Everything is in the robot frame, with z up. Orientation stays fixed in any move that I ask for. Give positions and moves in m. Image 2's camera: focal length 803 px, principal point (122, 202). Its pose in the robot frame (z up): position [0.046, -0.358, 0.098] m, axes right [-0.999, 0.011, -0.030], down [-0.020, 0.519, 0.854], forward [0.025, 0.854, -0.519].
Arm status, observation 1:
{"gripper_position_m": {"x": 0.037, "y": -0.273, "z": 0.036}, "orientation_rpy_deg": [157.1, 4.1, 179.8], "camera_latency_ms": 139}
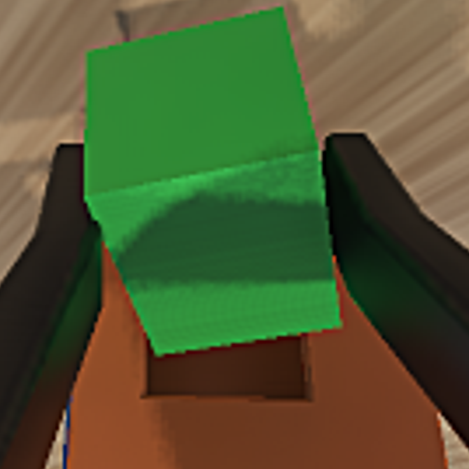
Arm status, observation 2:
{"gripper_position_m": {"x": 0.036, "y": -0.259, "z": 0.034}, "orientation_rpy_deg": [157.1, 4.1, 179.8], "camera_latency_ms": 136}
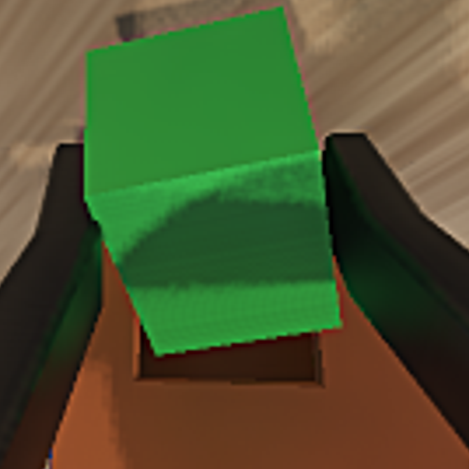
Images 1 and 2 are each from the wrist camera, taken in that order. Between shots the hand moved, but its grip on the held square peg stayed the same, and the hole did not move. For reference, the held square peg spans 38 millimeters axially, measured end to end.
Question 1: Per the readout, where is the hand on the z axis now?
0.034

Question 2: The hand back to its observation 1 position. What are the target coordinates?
{"x": 0.037, "y": -0.273, "z": 0.036}
